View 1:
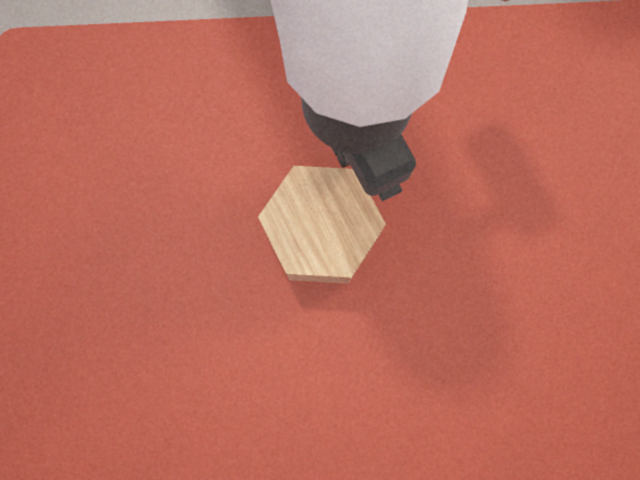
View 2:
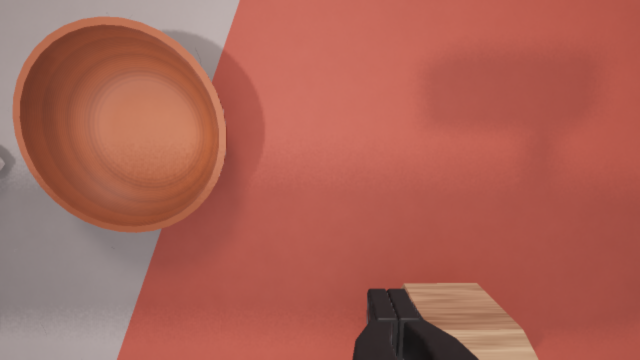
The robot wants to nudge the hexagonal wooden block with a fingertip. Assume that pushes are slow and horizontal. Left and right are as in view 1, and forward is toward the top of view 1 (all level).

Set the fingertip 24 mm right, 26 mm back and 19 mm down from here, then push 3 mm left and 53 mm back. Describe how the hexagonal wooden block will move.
It slides, and turns clockwise by about 25° (seen from above).
